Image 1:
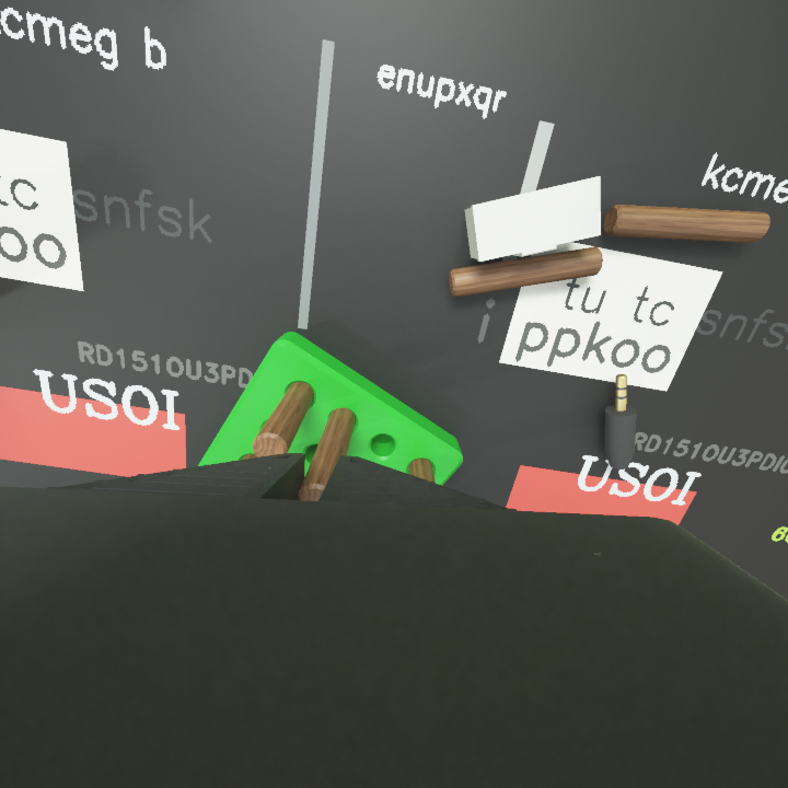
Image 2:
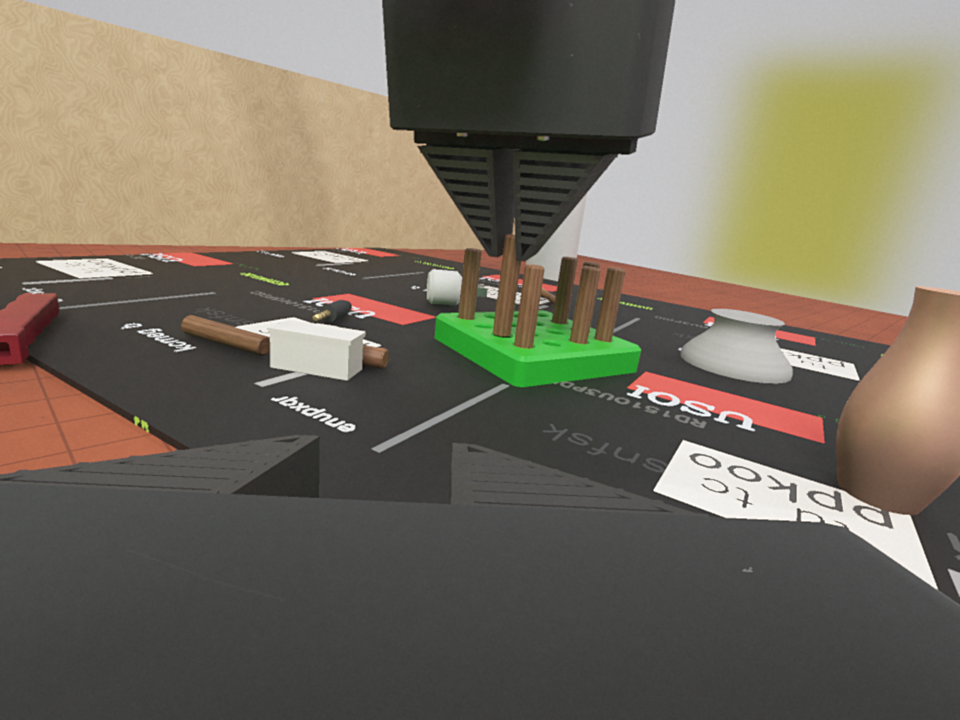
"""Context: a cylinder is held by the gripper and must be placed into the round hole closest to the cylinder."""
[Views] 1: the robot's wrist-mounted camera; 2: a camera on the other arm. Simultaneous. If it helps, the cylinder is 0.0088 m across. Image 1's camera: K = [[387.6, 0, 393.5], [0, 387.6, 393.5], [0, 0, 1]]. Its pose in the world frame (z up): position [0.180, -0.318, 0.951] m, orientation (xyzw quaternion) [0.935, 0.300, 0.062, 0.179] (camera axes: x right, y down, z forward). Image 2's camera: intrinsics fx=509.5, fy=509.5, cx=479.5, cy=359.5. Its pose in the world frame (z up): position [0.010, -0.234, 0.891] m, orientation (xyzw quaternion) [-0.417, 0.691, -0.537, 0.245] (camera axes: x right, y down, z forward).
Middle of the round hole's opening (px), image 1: (342,422)
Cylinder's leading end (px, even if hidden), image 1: (342,418)
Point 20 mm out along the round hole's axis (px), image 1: (335,451)
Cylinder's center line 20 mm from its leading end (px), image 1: (333,446)
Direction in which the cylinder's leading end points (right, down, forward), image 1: [0.01, -0.35, 0.94]
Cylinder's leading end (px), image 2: (501,334)
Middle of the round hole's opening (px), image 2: (502,334)
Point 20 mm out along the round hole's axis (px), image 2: (507,294)
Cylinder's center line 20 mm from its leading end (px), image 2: (507,294)
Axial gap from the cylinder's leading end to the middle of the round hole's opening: 0.2 mm
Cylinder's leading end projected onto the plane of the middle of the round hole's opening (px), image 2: (501,335)
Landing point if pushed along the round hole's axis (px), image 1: (342,418)
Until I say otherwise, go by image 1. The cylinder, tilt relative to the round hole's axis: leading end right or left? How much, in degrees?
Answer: 1 degree right
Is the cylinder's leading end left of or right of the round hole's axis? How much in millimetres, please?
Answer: 0.4 mm left
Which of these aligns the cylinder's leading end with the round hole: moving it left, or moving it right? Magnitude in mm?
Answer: 0.4 mm right
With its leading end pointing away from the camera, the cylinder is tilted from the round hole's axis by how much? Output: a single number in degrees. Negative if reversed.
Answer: 1
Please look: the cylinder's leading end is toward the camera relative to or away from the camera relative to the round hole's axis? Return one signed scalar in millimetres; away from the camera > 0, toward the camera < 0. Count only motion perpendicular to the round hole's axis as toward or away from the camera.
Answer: -1.4
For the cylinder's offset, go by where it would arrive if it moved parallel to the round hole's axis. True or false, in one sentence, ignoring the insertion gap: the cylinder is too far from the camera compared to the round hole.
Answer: False, it is not too far from the camera.
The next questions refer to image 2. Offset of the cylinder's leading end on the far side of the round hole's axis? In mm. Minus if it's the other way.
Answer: -1.4
